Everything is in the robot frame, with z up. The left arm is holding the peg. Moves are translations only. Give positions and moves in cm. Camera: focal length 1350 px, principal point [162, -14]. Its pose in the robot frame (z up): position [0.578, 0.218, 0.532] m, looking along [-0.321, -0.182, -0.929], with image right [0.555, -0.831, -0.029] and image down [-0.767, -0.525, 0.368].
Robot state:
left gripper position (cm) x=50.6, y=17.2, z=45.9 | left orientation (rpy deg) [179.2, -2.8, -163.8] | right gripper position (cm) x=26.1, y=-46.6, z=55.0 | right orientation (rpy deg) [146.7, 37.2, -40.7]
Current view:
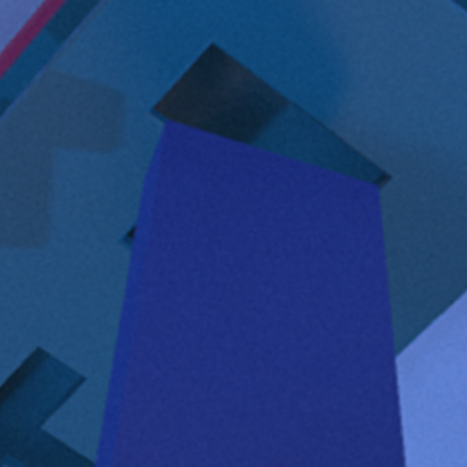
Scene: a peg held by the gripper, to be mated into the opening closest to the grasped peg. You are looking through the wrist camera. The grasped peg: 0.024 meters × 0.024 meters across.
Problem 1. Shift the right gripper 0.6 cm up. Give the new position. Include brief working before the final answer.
Now at x=26.1, y=-46.6, z=55.0
Move by x=0.0, y=0.0, z=0.6
x: 26.1 + 0.0 = 26.1
y: -46.6 + 0.0 = -46.6
z: 55.0 + 0.6 = 55.6
=> x=26.1, y=-46.6, z=55.6
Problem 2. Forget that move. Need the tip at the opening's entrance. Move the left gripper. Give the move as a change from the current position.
x=-0.2, y=0.0, z=-1.1
